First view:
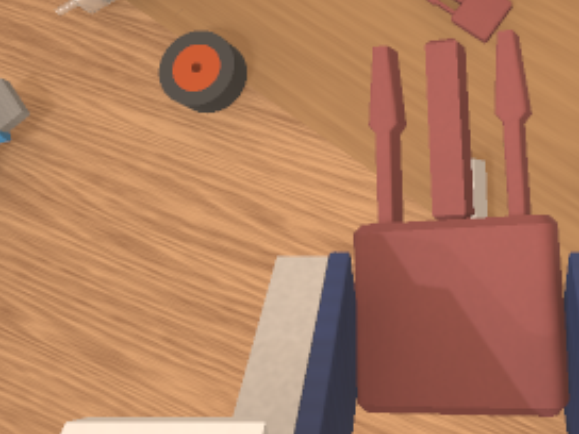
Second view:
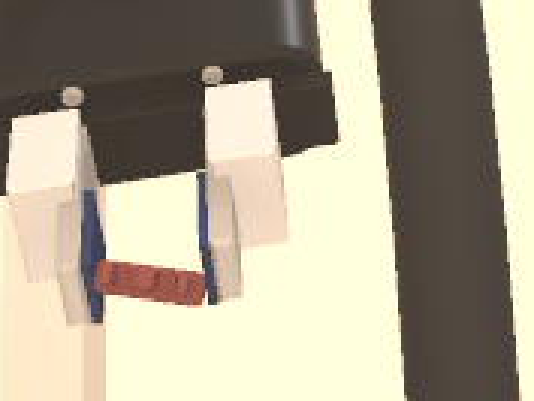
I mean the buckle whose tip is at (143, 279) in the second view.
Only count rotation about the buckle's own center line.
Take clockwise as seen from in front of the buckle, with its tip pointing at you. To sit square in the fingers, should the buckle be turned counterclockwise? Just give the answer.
yes
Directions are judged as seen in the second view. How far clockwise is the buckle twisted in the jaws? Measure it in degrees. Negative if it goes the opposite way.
16
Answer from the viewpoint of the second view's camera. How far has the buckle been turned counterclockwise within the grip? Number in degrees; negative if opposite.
-16
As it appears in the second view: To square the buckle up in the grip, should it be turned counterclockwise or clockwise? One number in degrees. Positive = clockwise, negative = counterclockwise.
-16
